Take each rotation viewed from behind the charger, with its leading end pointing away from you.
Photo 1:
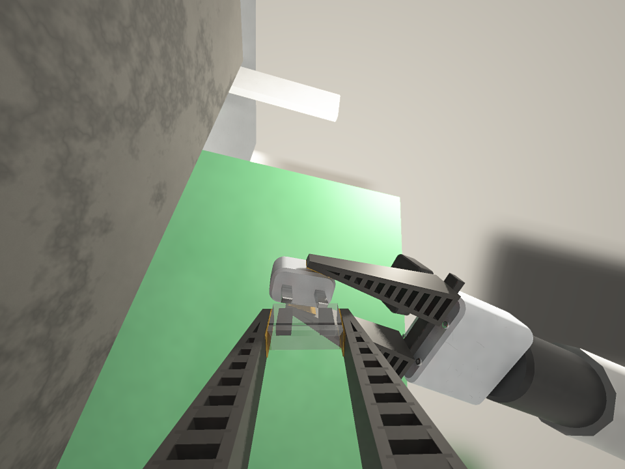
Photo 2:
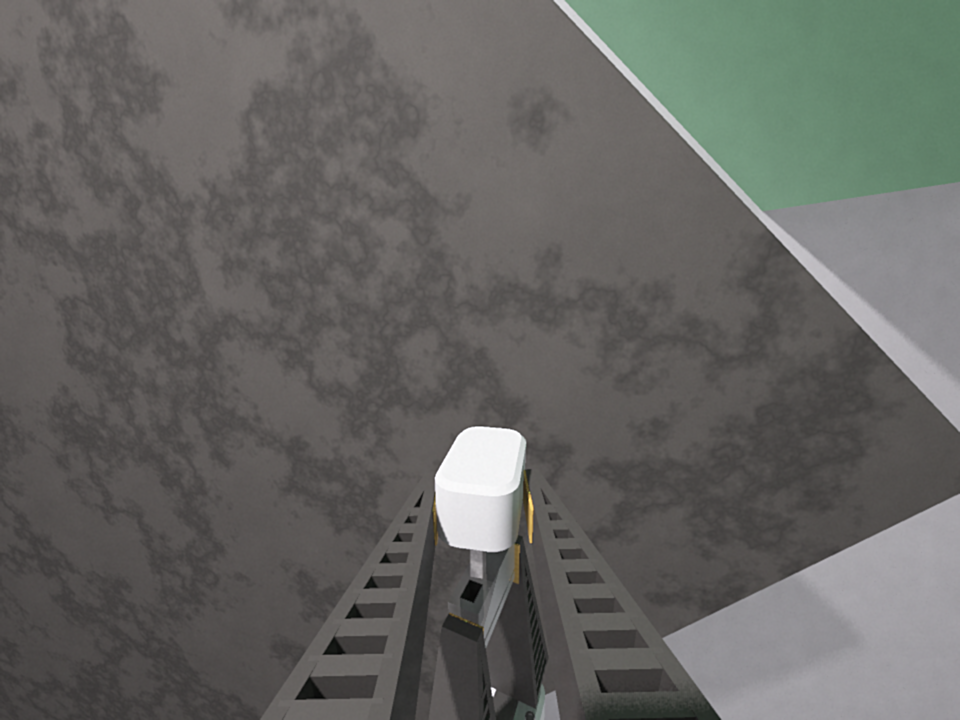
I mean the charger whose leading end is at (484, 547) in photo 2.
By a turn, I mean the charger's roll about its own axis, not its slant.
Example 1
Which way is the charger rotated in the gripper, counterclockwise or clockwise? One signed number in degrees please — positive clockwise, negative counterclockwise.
11
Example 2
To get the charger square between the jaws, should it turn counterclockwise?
yes
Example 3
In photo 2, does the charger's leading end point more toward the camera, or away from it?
away
